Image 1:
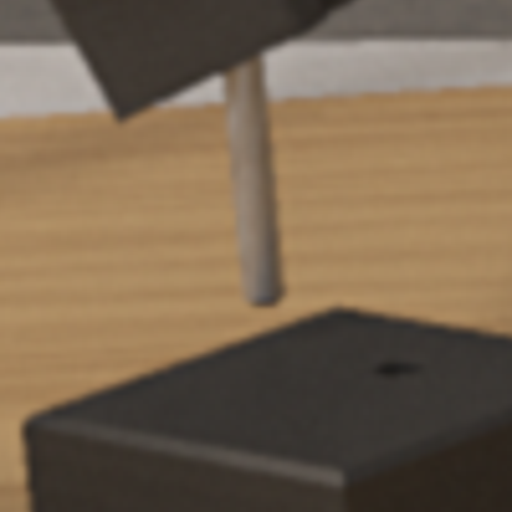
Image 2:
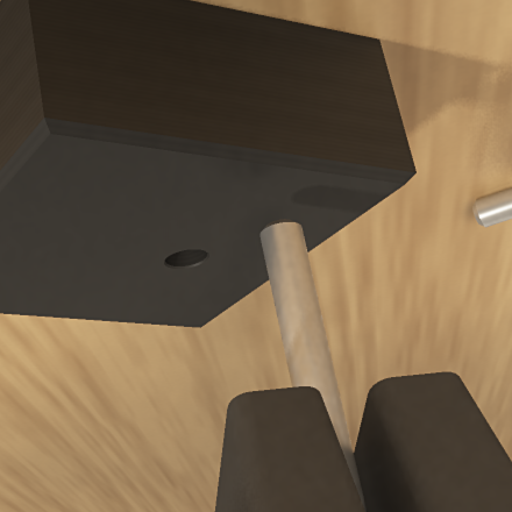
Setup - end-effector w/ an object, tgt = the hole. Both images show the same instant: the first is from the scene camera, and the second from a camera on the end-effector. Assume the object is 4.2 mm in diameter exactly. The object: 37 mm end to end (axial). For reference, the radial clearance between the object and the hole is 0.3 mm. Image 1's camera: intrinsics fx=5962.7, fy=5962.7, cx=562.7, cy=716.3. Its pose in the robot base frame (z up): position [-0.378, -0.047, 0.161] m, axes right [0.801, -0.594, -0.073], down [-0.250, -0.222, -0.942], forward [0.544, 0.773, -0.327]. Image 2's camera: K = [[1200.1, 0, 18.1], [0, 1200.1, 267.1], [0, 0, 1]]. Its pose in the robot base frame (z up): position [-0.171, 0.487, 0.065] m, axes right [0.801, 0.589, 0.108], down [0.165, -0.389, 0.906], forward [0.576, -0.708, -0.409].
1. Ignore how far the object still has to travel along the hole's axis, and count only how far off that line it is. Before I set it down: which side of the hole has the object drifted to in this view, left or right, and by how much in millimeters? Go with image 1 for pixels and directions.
Left, 12 millimeters
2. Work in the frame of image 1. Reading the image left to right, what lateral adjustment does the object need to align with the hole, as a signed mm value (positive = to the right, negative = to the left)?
+12 mm
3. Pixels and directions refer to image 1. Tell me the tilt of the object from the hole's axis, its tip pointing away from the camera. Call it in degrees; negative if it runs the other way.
0
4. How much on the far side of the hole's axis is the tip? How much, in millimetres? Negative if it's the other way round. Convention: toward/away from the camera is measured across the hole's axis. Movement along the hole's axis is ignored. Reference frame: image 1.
12
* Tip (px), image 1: (265, 304)
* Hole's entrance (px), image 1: (399, 367)
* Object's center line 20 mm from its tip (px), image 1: (246, 99)
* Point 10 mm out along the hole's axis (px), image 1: (390, 264)
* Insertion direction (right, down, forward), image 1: [0.07, 0.94, 0.33]
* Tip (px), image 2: (279, 225)
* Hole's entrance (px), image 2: (186, 259)
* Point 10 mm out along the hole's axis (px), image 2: (201, 341)
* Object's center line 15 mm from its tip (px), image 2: (310, 366)
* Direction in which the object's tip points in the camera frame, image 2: [-0.11, -0.91, 0.41]
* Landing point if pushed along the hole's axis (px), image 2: (271, 189)
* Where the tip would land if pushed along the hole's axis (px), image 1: (269, 345)
